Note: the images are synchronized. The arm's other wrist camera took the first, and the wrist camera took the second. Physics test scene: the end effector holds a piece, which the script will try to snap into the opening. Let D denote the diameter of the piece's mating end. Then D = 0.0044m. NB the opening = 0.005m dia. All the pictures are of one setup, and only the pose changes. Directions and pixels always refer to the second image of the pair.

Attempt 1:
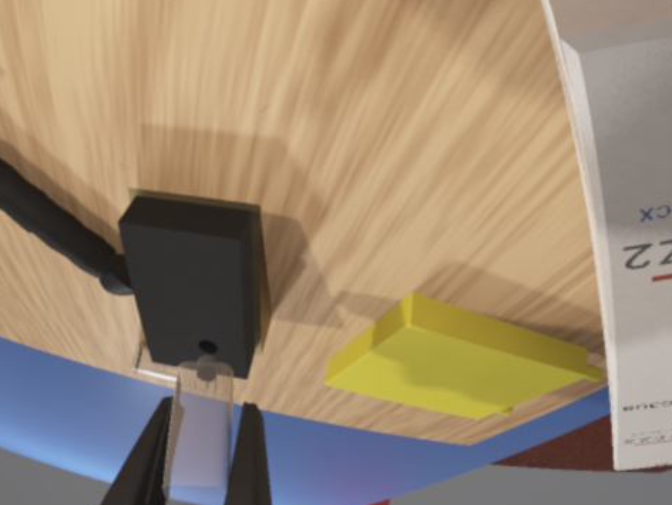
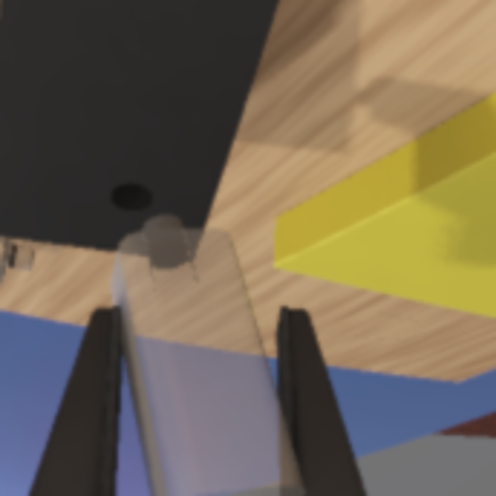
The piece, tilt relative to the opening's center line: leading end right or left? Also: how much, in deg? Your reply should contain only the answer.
12 degrees left

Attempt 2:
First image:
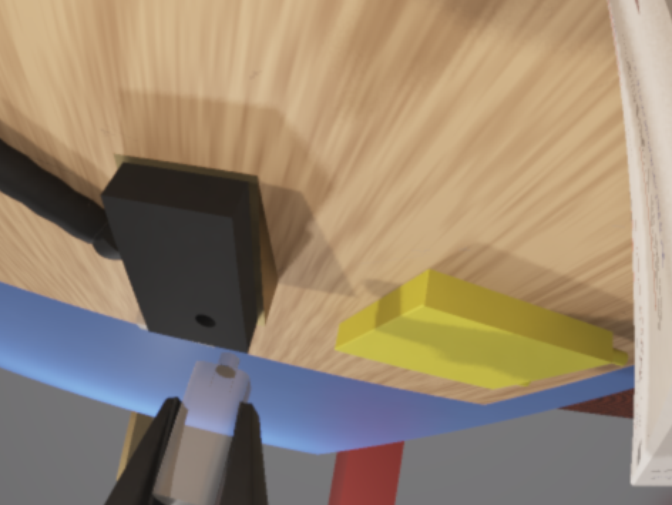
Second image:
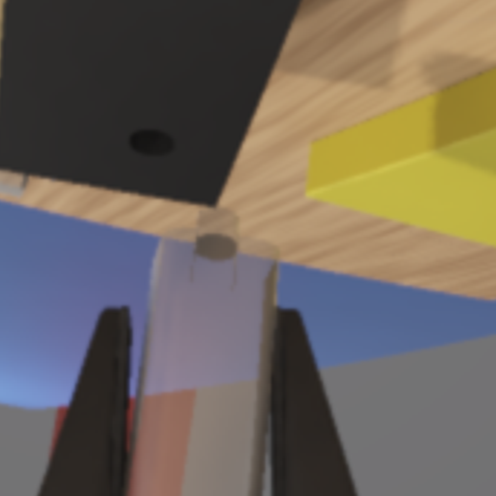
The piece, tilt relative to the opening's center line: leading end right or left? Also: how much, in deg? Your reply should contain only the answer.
1 degree right

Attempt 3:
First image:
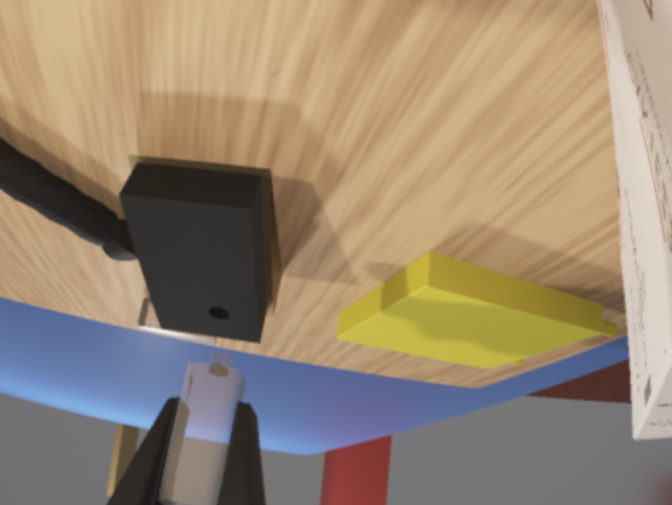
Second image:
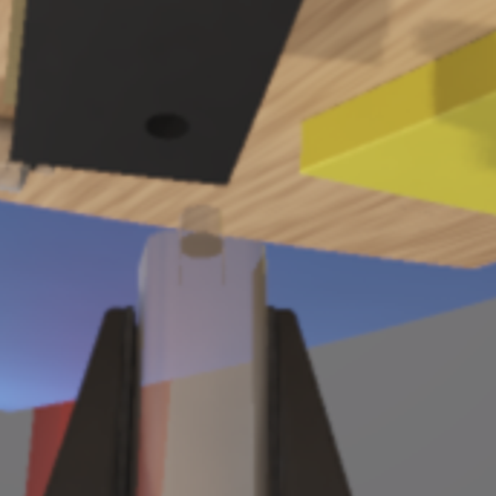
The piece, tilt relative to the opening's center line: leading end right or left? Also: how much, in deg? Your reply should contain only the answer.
0 degrees
